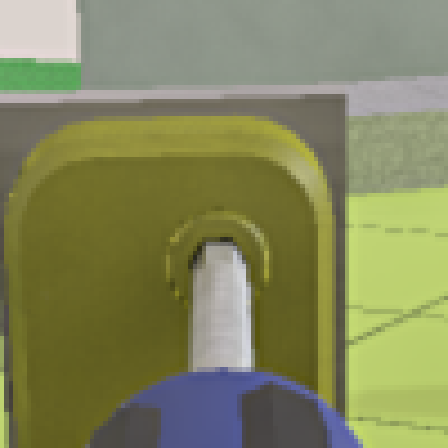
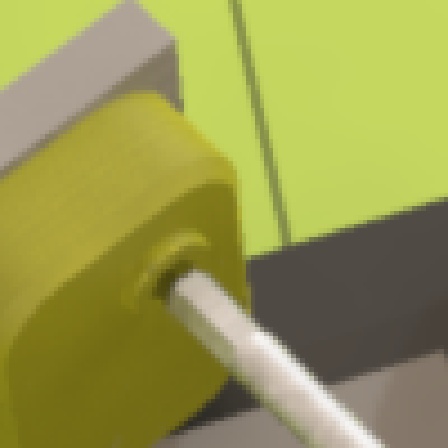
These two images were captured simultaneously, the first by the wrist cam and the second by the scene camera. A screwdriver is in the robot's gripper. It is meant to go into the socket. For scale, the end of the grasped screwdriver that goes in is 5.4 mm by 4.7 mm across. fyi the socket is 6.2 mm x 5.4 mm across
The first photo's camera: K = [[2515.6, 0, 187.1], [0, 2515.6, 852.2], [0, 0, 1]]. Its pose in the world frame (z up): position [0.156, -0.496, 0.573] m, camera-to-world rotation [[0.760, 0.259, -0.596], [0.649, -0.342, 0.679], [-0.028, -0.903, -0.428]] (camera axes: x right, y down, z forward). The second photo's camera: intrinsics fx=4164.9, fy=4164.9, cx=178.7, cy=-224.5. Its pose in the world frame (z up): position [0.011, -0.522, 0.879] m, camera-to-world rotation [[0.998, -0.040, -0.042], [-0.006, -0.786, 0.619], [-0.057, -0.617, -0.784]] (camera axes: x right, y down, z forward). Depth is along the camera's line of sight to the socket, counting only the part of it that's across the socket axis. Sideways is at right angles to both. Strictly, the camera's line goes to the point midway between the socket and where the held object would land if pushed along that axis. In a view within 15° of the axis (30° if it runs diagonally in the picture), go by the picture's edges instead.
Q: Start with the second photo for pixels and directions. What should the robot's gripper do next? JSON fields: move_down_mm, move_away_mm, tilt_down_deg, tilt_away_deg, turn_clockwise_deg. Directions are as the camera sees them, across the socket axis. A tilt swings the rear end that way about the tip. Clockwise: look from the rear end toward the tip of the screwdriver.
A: {"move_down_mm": 0.2, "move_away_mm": 0.1, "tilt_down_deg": 0, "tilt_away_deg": 0, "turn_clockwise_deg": 0}
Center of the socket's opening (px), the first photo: (217, 265)
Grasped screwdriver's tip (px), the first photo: (219, 267)
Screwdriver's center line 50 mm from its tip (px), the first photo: (222, 395)
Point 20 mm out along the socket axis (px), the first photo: (218, 311)
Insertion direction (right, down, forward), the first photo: [0.01, -0.43, 0.90]
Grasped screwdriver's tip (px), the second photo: (183, 288)
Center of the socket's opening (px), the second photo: (172, 280)
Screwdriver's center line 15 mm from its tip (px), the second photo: (281, 384)
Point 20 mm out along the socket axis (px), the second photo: (303, 409)
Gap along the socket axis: 1.6 mm
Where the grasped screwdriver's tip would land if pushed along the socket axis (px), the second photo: (173, 278)
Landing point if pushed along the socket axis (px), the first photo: (219, 263)
